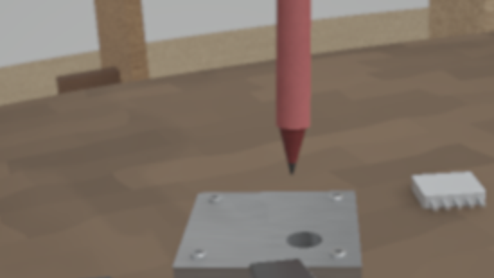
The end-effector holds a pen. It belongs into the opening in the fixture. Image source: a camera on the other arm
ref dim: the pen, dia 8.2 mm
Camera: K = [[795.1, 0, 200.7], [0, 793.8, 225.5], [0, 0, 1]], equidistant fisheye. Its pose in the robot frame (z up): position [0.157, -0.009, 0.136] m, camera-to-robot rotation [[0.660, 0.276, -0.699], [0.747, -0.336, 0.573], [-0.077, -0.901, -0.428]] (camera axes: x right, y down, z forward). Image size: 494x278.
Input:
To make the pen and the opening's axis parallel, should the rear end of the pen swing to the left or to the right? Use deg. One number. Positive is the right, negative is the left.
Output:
-3

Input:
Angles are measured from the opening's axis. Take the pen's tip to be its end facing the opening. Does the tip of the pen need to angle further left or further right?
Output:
Further right

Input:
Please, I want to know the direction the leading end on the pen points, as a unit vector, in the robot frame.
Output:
[0.04, -0.12, -0.99]

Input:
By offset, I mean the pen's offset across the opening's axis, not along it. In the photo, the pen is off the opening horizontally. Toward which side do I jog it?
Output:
The right side

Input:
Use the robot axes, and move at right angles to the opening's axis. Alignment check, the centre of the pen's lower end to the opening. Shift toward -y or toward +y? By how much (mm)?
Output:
2.1 mm +y

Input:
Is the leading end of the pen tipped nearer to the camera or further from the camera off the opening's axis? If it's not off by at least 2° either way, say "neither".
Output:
nearer

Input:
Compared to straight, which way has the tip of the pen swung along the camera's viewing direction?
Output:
Toward the camera

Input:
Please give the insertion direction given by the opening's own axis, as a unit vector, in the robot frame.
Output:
[0.00, 0.00, -1.00]

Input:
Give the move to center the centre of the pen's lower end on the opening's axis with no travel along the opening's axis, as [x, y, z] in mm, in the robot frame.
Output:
[1.6, 2.1, 0.0]

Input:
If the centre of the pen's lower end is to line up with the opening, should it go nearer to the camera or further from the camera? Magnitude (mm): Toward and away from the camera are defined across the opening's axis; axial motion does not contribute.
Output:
0.5 mm further
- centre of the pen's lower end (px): x=291, y=174
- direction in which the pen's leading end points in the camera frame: [0.01, 0.95, 0.32]
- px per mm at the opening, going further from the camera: 1.8
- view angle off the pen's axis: 75°

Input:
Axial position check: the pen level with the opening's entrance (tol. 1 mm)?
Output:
no
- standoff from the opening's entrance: 18.1 mm
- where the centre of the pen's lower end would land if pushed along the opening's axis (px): x=293, y=240
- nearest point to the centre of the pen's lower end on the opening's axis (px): x=302, y=173
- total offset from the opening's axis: 2.6 mm
